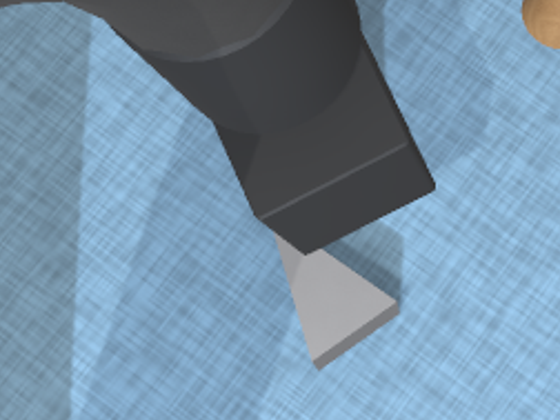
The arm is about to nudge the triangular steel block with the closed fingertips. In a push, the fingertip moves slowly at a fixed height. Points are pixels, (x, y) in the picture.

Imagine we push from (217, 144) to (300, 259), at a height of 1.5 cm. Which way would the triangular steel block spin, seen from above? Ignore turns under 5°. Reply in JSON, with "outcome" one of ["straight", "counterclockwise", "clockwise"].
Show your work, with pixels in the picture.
In the picture, it goes mostly down.
The center of mass is at (328, 297).
The push's line passes through the center of mass.
Pushing down, through the center of mass, slides it with almost no turn.
Answer: {"outcome": "straight"}
